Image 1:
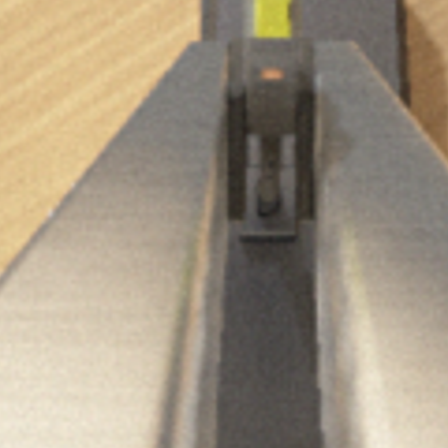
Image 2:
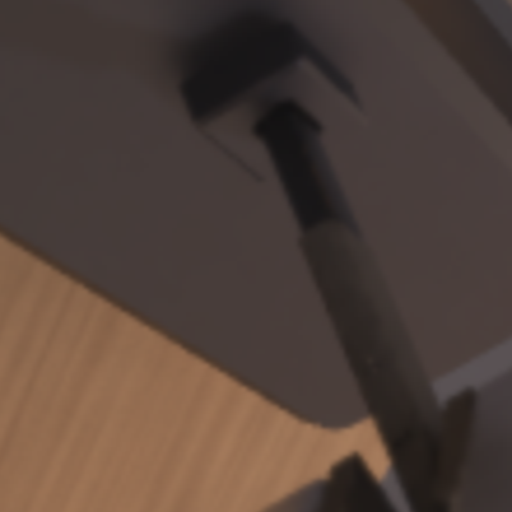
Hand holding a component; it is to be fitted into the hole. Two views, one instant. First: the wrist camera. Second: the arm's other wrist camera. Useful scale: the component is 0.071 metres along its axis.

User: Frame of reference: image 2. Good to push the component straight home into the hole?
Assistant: Yes. It's lined up and straight, so guide it straight in.
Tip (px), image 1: [268, 198]
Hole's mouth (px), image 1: [268, 198]
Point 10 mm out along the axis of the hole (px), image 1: [269, 174]
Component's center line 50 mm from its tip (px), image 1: [272, 50]
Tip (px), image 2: [286, 129]
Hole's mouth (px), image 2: [285, 127]
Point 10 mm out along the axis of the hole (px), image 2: [340, 253]
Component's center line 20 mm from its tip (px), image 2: [398, 392]
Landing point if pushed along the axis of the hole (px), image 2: [285, 127]
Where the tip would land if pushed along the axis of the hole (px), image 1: [268, 198]
